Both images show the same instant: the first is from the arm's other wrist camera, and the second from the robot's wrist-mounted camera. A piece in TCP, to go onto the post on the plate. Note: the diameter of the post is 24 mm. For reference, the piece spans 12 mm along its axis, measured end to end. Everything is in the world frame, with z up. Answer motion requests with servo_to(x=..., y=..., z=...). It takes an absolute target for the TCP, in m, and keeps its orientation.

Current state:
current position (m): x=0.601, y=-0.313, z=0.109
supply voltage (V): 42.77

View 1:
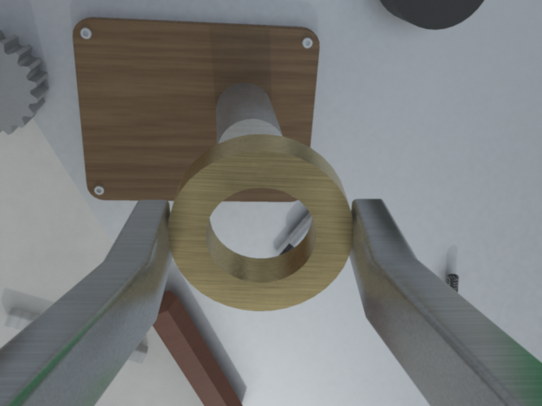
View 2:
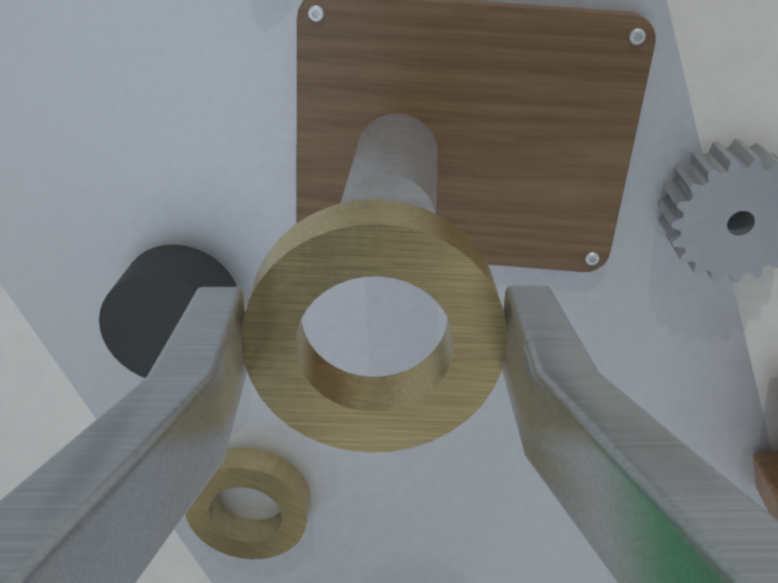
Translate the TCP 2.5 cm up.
servo_to(x=0.601, y=-0.313, z=0.134)
